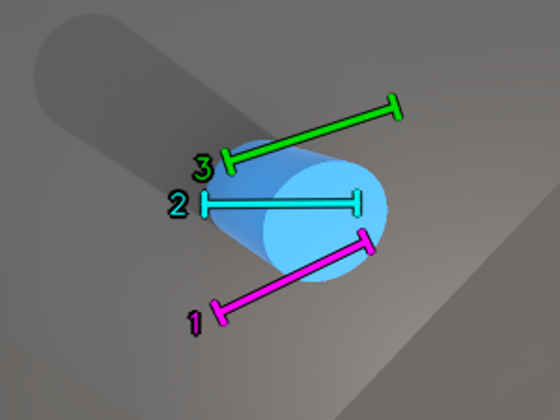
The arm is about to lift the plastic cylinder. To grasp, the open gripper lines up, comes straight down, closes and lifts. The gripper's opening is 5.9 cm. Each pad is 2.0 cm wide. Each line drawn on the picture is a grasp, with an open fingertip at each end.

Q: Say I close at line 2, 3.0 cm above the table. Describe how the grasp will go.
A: It's held firmly, and lifts cleanly.
